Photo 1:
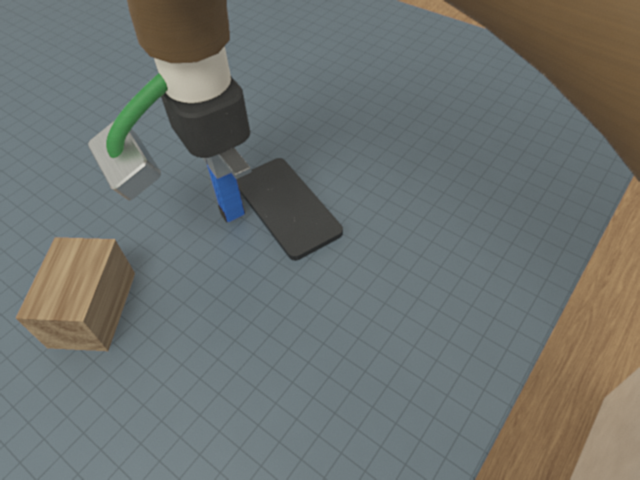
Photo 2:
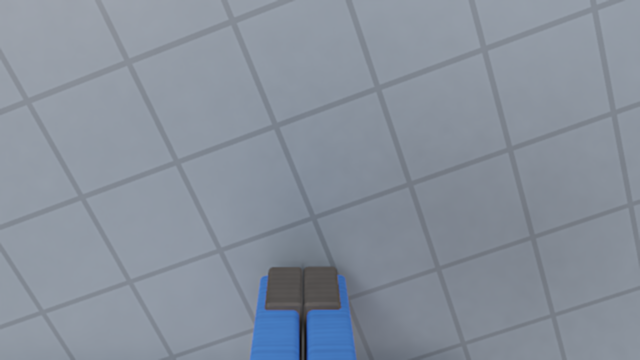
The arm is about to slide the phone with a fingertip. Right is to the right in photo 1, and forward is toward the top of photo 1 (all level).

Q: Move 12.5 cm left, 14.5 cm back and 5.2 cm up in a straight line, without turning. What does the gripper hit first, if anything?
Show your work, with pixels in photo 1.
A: Path of the gripper's tip: (232, 213) to (57, 307)
Height above the table: 0.4 cm to 5.6 cm
After 12.9 cm, a finger hits the block at (115, 269).
Answer: The block
